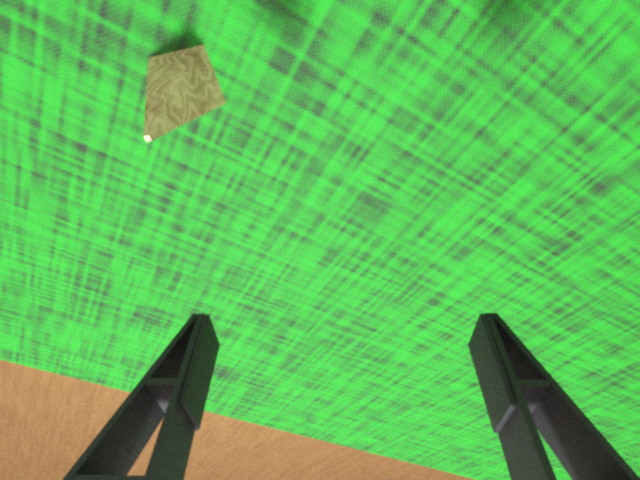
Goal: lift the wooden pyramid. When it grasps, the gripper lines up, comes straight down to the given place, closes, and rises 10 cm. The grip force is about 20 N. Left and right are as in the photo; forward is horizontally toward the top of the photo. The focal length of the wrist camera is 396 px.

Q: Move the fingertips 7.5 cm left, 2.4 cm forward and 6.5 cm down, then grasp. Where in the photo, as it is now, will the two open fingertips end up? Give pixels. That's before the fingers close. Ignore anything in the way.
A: (43, 143) and (240, 140)

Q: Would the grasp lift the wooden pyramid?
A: No
